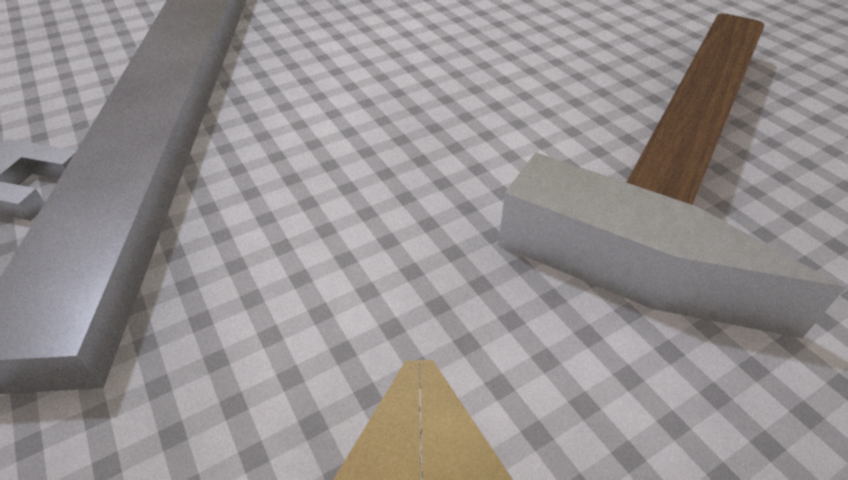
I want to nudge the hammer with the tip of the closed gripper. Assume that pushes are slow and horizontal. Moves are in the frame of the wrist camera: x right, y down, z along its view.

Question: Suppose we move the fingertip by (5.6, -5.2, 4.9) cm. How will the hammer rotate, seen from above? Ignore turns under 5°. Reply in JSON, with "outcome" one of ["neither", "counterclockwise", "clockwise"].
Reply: {"outcome": "clockwise"}

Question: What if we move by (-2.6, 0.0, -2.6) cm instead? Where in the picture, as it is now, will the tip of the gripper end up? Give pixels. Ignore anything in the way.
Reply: (276, 420)

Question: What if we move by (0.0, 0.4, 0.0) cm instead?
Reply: (419, 401)

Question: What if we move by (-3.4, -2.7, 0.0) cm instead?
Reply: (269, 267)

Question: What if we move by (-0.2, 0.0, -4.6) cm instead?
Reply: (400, 463)

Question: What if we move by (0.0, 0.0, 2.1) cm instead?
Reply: (420, 363)

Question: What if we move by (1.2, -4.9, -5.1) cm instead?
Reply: (500, 127)
